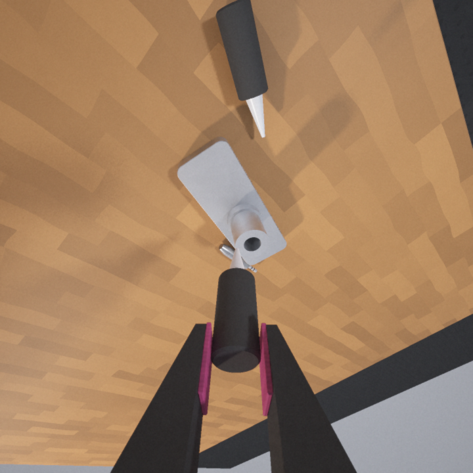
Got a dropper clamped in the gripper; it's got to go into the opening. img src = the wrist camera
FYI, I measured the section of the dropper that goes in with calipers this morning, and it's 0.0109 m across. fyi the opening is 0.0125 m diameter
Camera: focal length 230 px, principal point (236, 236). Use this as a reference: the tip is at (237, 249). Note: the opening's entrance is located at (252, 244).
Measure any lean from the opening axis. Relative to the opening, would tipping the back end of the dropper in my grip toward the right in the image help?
Yes
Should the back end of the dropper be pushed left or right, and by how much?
Right, 9°
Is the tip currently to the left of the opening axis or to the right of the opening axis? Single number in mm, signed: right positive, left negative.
-10.5
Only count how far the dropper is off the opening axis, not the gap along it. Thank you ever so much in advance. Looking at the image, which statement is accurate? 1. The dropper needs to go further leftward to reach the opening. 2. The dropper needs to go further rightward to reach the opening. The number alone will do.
2
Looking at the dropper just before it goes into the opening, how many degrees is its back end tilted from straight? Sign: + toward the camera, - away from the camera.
+2°
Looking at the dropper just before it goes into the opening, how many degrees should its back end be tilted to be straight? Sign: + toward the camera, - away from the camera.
-2°
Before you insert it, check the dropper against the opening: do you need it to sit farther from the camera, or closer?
Farther
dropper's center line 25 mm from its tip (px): (236, 279)
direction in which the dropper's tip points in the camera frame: [0.01, -0.58, 0.82]
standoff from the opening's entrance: 17.3 mm
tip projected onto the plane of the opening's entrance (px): (233, 233)
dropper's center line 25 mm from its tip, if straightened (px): (244, 279)
